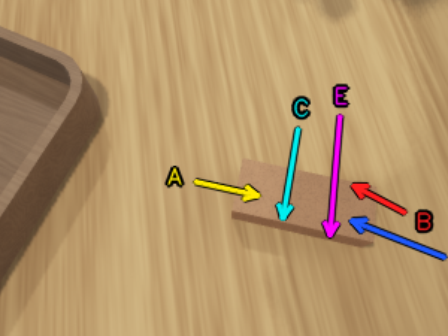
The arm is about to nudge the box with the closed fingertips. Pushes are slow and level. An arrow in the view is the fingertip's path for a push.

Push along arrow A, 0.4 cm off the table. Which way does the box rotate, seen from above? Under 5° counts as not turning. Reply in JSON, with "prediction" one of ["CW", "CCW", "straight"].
{"prediction": "straight"}

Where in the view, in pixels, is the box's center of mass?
(302, 203)

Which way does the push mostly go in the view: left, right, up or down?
right

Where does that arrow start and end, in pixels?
From (196, 181) to (257, 195)
